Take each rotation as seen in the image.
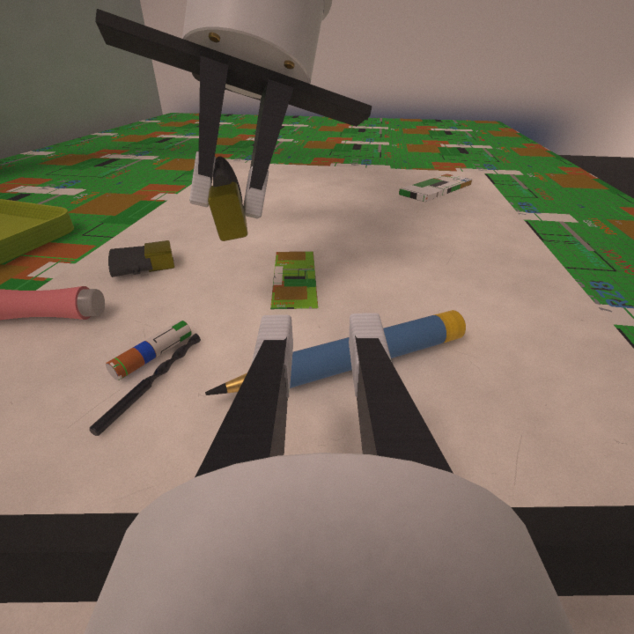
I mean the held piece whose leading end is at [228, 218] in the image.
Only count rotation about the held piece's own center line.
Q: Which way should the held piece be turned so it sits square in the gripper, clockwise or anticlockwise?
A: clockwise
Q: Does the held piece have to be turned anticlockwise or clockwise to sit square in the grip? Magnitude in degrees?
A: clockwise, 25°
